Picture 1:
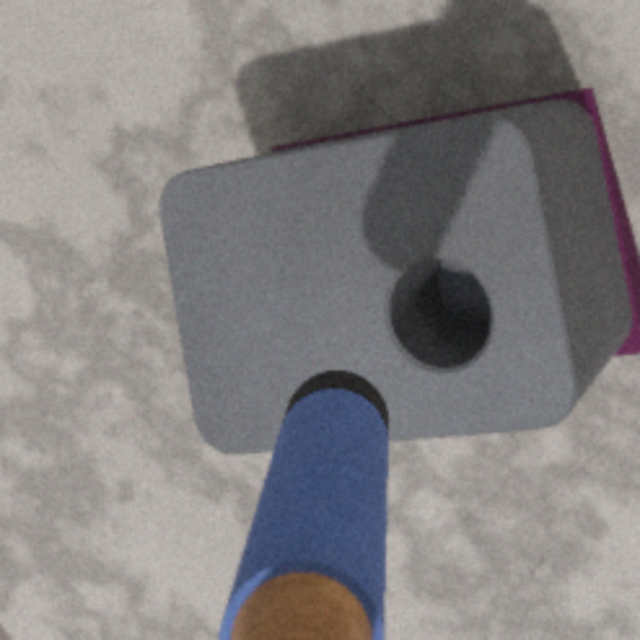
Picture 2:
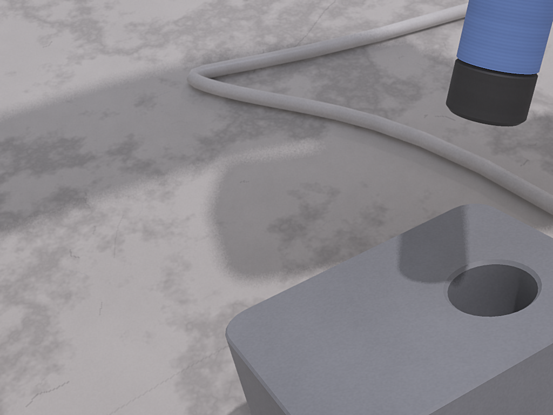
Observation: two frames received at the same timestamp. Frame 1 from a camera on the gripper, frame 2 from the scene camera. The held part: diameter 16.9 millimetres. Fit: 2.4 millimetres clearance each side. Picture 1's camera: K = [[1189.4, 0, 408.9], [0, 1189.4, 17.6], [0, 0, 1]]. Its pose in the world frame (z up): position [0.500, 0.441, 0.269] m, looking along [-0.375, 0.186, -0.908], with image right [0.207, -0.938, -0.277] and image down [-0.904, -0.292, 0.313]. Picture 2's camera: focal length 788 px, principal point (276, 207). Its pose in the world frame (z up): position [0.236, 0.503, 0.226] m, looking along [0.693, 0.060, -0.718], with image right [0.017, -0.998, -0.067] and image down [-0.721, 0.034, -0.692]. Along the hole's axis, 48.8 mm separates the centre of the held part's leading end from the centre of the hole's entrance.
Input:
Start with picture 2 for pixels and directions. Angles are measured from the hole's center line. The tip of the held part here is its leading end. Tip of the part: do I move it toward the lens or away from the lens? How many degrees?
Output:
Away from the lens, 10°
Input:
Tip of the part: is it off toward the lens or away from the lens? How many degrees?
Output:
Toward the lens, 10°
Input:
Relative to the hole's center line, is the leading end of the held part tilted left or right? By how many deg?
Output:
left, 19°
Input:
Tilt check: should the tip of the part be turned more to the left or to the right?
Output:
right
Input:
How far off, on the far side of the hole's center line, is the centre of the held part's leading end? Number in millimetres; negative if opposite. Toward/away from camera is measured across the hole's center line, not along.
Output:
-5.6
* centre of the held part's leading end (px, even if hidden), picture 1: (337, 420)
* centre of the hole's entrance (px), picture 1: (438, 314)
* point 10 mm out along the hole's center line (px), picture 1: (420, 326)
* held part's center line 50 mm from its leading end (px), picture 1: (315, 553)
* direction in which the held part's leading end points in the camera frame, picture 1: [-0.01, 0.02, 1.00]
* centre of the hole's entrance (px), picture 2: (491, 286)
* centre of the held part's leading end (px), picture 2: (484, 115)
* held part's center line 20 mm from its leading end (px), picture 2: (508, 20)
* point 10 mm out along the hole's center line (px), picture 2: (487, 253)
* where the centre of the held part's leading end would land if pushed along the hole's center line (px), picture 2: (504, 299)
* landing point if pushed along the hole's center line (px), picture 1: (438, 345)
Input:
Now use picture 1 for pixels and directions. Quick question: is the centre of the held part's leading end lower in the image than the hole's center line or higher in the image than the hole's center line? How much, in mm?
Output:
lower, 6.2 mm
